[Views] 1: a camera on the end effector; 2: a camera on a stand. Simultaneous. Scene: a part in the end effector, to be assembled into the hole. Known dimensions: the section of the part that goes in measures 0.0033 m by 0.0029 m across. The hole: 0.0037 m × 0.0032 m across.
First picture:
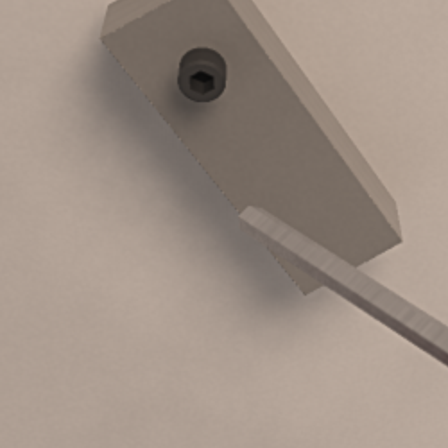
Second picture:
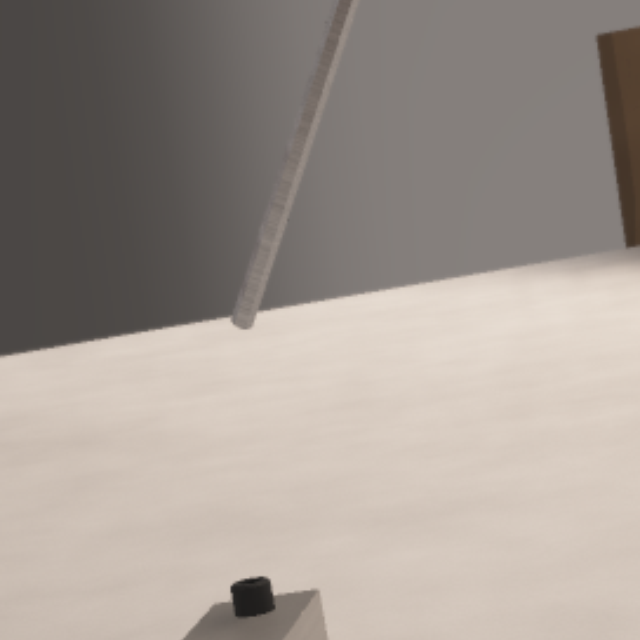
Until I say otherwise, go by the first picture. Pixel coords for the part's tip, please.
(249, 218)
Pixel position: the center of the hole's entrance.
(201, 82)
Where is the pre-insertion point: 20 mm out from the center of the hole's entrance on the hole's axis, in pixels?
(196, 148)
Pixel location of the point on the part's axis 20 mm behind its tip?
(360, 289)
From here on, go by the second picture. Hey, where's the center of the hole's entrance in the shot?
(249, 581)
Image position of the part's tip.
(241, 325)
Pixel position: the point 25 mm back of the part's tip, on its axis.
(287, 181)
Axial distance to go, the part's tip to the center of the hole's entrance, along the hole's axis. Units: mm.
40.7 mm
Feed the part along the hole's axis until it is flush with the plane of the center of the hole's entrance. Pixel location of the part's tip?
(286, 579)
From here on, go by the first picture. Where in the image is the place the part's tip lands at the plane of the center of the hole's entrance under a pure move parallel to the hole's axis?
(251, 73)
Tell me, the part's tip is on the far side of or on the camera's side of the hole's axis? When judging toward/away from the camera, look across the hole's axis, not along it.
camera's side
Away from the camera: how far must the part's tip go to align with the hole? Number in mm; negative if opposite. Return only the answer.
1.9
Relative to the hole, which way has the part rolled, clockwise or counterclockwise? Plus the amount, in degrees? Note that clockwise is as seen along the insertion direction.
1.0° counterclockwise
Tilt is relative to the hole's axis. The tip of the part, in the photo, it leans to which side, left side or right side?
left
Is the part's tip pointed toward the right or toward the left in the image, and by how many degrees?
Toward the left, 33.1°
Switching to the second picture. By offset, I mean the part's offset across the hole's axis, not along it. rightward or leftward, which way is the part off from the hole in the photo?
rightward
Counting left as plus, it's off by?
-5.5 mm
